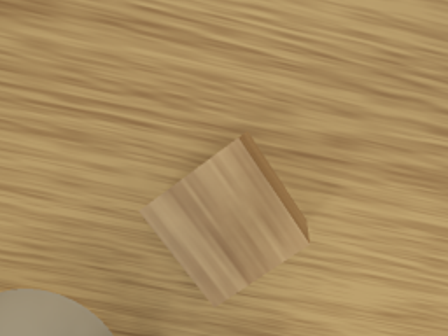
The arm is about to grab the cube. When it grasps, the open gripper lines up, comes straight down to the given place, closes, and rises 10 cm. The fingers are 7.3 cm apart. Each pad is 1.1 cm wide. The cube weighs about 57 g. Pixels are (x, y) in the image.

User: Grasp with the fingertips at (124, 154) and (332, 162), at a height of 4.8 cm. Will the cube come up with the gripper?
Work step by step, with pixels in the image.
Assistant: Way in: clear.
Between the pads: nothing. They close 0.2 cm short of it.
Answer: No
